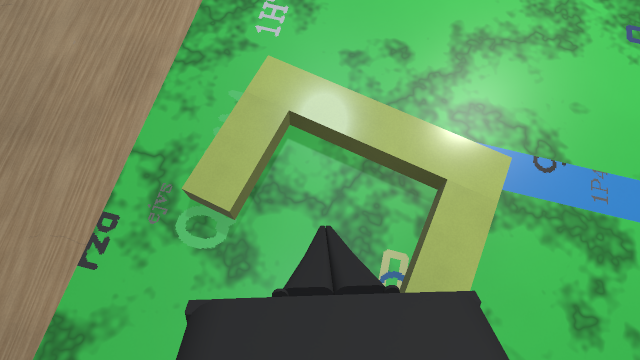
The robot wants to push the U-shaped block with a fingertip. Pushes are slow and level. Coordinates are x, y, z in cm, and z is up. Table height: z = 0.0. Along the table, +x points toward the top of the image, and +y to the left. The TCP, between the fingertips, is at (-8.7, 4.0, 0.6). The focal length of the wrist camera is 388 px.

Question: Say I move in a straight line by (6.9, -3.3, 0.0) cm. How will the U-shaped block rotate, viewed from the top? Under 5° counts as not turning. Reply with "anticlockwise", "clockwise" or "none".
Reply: none

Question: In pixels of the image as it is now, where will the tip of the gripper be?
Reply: (389, 98)
